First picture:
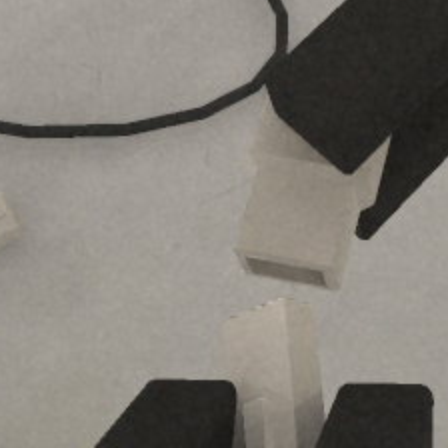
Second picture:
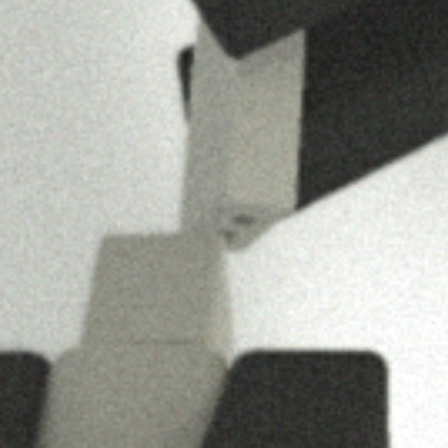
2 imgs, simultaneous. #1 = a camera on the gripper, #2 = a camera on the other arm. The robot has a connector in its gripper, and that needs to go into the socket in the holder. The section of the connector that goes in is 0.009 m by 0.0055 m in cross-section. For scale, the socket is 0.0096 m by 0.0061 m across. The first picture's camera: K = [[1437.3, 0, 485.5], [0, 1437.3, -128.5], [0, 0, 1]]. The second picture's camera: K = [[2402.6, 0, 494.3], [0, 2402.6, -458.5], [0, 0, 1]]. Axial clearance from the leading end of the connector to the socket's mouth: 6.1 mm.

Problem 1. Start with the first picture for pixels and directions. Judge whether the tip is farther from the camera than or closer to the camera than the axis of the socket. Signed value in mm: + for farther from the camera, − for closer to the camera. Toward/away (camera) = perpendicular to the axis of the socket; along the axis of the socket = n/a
-4.2
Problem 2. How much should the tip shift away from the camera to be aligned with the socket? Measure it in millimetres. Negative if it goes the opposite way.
+4.2
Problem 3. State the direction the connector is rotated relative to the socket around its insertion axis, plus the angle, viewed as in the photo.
counterclockwise, 32°
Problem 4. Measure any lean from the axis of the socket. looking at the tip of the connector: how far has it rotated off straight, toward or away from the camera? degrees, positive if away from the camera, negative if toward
+5°
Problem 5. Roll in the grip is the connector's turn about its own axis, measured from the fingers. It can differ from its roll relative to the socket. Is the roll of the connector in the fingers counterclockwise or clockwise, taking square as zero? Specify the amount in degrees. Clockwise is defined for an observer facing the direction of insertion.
Counterclockwise, 31 degrees
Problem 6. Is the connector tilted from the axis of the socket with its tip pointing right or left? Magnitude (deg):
Left, 20 degrees
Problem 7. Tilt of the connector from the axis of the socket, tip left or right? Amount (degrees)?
Left, 20 degrees
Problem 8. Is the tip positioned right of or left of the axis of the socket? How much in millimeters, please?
Left, 0.8 mm
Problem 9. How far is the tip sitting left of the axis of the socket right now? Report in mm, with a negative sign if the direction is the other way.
+0.8
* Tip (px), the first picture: (268, 311)
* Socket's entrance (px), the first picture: (286, 272)
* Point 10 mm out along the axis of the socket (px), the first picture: (263, 354)
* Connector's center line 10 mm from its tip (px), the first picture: (275, 398)
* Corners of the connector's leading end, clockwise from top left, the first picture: (223, 318), (283, 294), (313, 303), (254, 326)
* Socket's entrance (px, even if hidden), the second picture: (169, 291)
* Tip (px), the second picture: (235, 228)
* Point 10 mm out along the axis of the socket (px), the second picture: (185, 192)
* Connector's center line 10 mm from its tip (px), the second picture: (244, 106)
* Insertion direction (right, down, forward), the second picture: [-0.01, 0.49, -0.87]
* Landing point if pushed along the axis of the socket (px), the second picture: (226, 289)
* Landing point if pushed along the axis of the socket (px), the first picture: (282, 260)
